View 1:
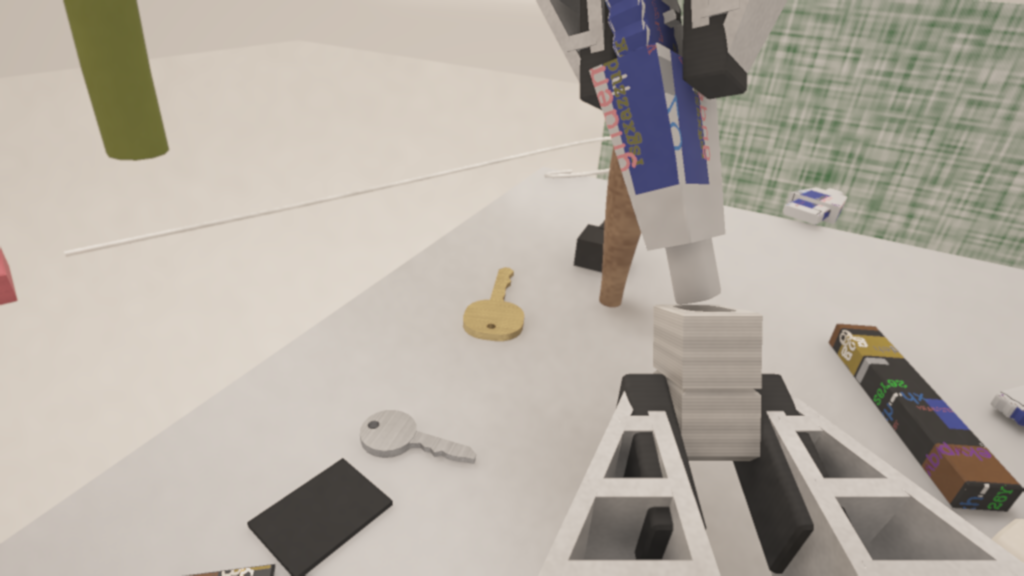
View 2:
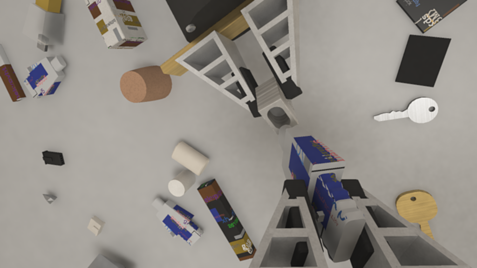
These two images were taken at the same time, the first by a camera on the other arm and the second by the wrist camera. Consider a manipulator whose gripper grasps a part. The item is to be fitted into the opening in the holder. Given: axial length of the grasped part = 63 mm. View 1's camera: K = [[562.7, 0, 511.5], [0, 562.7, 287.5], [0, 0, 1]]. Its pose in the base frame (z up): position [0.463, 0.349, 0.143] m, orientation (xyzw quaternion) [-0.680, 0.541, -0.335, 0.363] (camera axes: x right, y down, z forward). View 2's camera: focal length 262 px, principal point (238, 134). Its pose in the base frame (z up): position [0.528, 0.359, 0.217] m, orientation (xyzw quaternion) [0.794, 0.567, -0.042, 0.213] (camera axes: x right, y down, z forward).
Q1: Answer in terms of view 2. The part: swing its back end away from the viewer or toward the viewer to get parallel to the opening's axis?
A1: away
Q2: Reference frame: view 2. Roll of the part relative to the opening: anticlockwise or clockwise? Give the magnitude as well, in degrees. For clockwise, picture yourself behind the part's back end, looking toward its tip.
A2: clockwise, 36°
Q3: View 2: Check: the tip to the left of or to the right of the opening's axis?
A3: right
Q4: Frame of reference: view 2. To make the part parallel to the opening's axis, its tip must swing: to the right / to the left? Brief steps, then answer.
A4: Tip at (284, 134)
50 mm back along its center line: (329, 210)
If it were straight, that would be at (305, 221)
The difference has a component of 26.1 px to the right
At about 2.83 px/mm, that's 26.1 / 2.83 = 9.2 mm
Its back end leans asin(9.2 / 50) = 11° that way, so its tip points to the left
So: right
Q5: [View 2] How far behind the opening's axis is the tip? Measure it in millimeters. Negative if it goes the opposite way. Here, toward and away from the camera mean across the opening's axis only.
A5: +10.4
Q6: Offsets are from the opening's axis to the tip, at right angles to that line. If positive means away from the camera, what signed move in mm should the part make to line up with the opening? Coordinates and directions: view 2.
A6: -10.4 mm
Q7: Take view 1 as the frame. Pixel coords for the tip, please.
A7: (699, 298)
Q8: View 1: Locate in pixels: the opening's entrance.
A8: (703, 308)
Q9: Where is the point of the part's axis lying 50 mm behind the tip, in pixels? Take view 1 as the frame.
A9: (651, 38)
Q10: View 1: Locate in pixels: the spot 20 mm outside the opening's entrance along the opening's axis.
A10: (704, 192)
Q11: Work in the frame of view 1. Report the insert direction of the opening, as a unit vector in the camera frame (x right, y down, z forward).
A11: [0.00, 1.00, 0.05]
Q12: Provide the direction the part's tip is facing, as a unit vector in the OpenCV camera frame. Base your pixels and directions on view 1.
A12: [0.19, 0.98, 0.04]
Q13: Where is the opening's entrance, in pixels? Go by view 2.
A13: (278, 118)
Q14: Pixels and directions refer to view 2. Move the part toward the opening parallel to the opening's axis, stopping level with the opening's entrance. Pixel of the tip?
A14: (284, 133)
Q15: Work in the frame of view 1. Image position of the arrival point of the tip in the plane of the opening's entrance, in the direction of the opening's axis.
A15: (698, 303)
